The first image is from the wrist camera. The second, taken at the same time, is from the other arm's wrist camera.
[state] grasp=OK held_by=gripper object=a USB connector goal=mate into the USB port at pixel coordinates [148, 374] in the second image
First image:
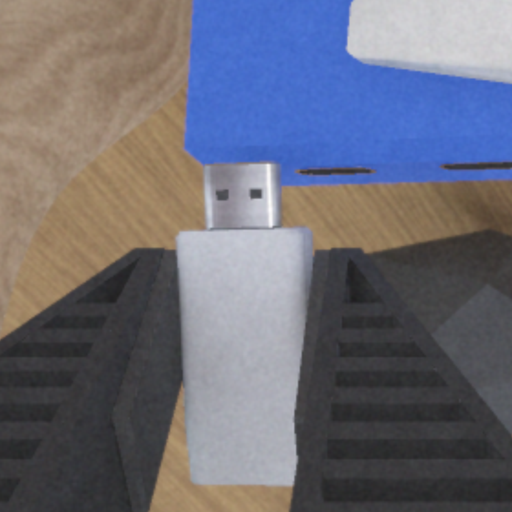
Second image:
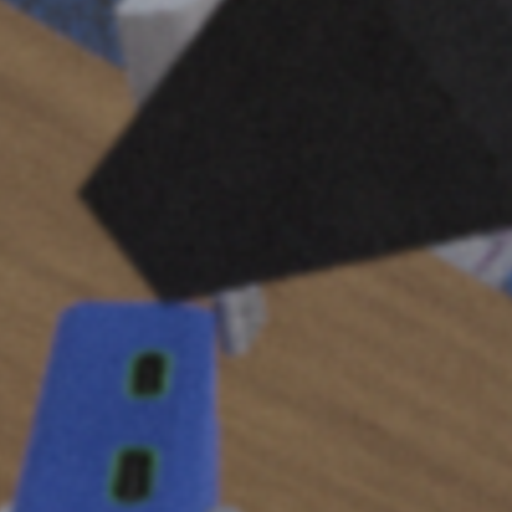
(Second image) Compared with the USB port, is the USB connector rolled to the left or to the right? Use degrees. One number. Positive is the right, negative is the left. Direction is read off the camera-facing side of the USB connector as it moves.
-13.4
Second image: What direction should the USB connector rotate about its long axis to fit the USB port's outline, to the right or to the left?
right
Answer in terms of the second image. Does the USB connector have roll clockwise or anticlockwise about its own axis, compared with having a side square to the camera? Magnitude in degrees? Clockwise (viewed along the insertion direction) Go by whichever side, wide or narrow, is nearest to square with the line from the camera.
clockwise, 20.3 degrees
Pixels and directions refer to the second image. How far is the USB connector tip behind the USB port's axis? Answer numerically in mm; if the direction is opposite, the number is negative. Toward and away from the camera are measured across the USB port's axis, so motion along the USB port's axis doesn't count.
6
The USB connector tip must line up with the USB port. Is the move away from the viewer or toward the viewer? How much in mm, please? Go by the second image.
toward, 6 mm
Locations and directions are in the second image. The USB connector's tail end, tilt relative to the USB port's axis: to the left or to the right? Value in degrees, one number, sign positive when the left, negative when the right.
10.2
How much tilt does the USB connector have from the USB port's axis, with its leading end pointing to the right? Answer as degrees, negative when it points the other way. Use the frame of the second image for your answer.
10.2
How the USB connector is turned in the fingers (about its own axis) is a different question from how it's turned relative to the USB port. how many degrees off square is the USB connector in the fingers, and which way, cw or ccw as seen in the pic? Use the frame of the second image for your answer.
9.2° ccw
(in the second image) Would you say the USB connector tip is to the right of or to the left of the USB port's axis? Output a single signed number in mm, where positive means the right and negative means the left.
9
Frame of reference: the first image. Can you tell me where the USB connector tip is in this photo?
(241, 162)
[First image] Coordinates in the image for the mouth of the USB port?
(335, 171)
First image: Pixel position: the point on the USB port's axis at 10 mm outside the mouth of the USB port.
(330, 261)
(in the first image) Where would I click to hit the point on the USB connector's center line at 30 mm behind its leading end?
(253, 443)
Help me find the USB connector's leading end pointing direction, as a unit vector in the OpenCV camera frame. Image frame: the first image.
[-0.03, -1.00, -0.08]
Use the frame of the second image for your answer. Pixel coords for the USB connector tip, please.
(244, 335)
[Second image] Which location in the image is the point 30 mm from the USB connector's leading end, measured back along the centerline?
(180, 24)
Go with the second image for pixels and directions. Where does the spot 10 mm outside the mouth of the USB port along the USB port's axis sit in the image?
(146, 271)
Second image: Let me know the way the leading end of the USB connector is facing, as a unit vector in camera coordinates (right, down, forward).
[0.18, 0.90, 0.39]
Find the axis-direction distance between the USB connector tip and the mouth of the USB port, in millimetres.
0 mm
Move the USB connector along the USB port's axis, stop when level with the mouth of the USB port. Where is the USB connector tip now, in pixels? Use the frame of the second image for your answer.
(244, 339)
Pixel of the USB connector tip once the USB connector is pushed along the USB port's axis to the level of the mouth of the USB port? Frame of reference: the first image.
(241, 158)
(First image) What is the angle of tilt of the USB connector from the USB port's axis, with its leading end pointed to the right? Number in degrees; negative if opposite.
-5.4
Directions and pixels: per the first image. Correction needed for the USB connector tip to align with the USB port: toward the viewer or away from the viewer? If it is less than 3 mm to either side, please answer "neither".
away
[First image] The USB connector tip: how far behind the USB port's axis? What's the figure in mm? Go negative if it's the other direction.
-4
